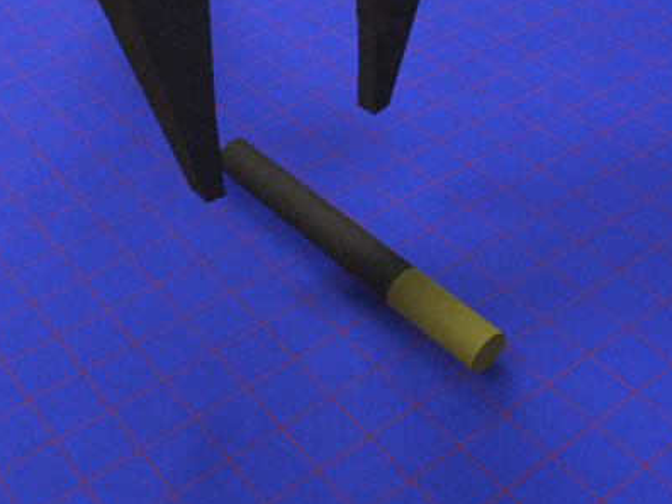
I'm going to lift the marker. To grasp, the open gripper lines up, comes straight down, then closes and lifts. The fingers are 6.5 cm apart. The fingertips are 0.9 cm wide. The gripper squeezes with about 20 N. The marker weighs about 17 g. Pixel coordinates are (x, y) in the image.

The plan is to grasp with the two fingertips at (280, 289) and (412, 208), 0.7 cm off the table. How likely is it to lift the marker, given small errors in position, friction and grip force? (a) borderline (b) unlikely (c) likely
c
